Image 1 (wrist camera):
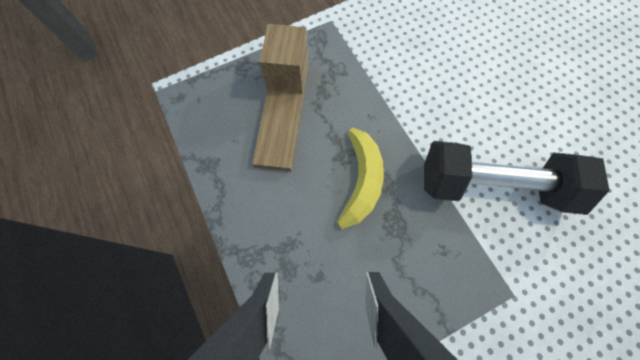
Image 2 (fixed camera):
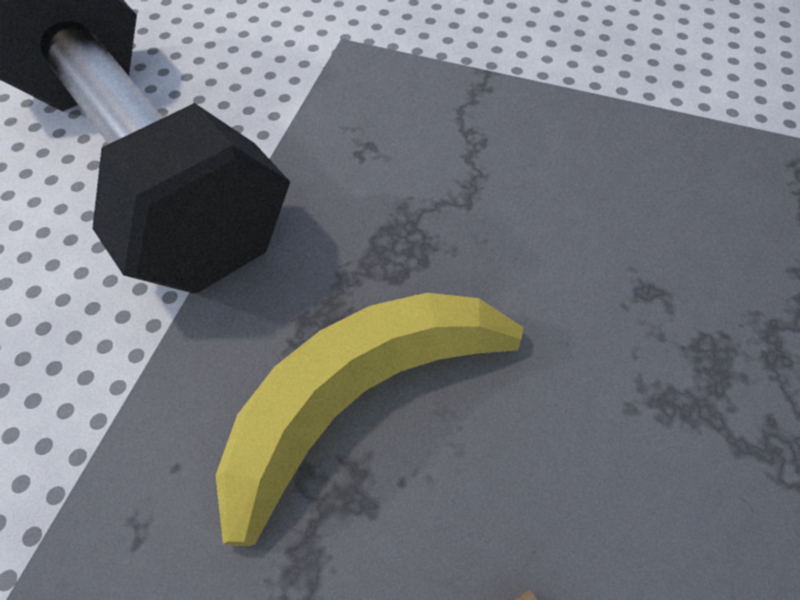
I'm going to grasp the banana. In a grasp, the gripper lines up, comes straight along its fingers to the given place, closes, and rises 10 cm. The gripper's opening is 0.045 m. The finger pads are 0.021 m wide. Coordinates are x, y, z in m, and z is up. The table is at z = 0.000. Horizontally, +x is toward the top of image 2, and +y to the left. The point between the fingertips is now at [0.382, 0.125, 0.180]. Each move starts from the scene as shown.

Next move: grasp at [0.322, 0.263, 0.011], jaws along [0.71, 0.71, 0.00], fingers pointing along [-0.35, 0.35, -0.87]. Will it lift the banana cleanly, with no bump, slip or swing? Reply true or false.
true

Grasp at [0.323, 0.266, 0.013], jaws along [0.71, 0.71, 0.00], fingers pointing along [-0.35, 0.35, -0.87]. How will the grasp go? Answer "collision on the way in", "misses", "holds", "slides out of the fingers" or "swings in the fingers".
holds

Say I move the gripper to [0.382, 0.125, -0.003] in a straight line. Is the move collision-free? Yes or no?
No

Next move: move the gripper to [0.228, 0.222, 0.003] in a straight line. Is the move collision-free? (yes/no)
no

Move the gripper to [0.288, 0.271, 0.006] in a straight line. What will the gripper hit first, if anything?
The banana
